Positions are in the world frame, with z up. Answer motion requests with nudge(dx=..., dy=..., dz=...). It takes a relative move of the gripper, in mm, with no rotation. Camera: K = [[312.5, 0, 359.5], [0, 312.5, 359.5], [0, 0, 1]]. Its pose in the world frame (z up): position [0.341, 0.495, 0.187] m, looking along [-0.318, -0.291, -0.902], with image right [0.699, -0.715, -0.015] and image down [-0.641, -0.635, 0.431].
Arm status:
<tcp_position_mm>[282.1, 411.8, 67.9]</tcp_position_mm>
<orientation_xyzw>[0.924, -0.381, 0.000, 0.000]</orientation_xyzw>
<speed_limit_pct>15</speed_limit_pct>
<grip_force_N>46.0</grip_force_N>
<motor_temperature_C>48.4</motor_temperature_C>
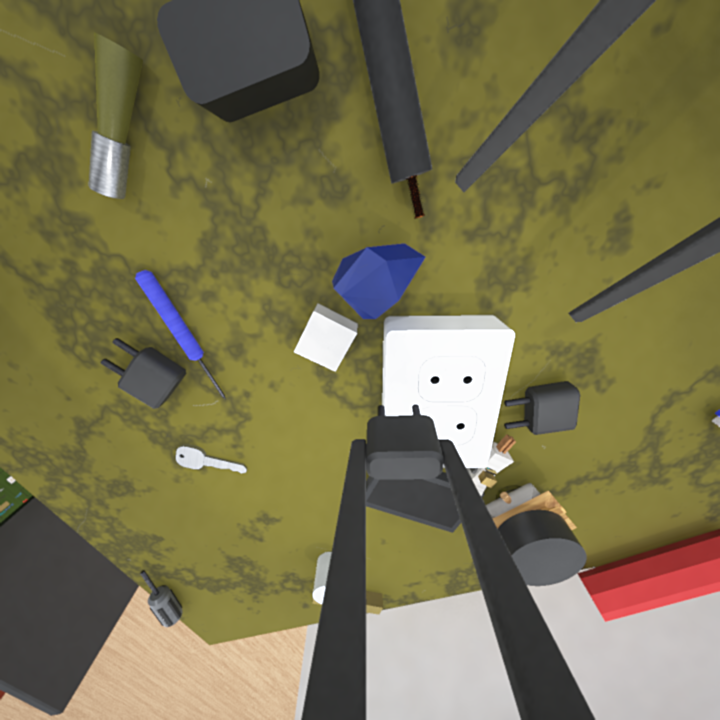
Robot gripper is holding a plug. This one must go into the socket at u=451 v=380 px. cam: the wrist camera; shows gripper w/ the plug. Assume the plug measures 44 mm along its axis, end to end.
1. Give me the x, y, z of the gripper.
[282.1, 411.8, 67.9]

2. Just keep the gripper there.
nudge(dx=0.0, dy=0.0, dz=0.0)
